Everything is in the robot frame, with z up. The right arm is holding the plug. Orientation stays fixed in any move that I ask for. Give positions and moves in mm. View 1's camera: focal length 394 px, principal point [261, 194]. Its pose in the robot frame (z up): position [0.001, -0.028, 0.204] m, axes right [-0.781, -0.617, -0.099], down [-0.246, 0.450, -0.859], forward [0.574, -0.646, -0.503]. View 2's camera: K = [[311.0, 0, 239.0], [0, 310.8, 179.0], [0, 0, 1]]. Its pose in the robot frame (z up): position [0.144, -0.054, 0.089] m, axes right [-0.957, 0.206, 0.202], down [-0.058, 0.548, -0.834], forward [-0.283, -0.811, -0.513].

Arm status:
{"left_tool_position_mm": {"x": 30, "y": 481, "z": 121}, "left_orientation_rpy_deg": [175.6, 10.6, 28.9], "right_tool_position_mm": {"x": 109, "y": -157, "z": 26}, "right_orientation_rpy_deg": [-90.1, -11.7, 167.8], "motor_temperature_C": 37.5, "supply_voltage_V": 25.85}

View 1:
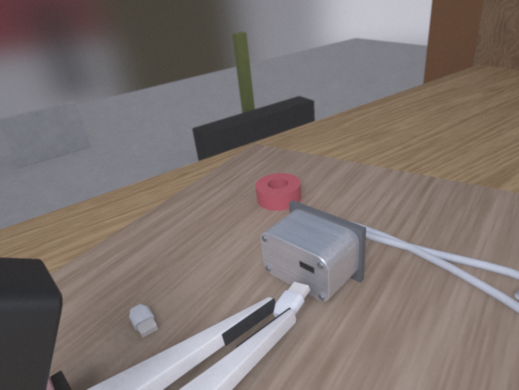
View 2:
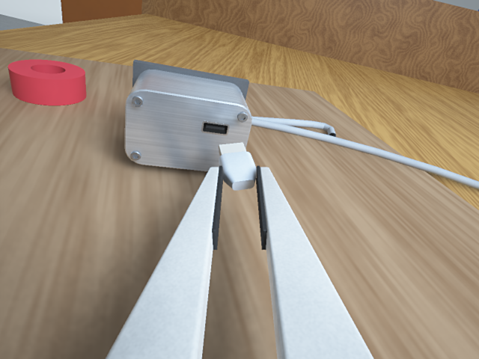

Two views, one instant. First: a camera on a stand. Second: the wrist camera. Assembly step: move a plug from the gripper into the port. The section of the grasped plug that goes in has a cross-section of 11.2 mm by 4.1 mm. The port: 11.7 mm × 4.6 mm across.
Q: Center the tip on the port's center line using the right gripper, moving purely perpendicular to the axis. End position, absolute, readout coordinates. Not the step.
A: {"x": 116, "y": -158, "z": 28}
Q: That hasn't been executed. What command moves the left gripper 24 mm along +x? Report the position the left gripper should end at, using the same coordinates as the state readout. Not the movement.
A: {"x": 54, "y": 481, "z": 121}
